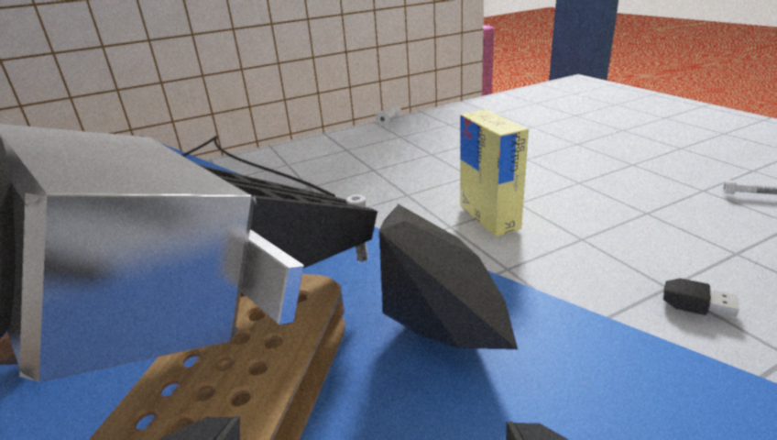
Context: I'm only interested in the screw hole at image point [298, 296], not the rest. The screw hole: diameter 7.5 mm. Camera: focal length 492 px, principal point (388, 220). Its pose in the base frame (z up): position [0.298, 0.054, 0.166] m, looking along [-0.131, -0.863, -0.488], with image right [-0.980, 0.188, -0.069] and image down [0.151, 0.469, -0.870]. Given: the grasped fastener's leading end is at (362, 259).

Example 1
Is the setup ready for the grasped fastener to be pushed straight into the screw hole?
Not yet. Shift the grasped fastener 33.7 mm left and 22.5 mm to the near side. Then slide it straight in.
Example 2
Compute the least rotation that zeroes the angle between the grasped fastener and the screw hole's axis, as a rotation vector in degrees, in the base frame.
[0, 0, 0]
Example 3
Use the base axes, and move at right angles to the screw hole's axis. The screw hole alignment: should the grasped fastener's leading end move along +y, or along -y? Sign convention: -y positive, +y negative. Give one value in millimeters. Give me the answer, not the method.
-22.4
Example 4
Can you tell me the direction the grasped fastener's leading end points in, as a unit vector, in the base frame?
[0.00, 0.00, -1.00]
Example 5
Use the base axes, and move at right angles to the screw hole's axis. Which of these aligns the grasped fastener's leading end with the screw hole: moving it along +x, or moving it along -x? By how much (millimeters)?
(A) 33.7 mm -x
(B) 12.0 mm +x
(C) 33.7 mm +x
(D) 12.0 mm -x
C
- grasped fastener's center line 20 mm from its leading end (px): (358, 226)
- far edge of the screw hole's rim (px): (298, 291)
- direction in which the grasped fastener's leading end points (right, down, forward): [0.07, 0.87, 0.49]
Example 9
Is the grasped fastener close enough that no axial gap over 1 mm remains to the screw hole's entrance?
yes
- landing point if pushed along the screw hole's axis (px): (362, 259)
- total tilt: 0°
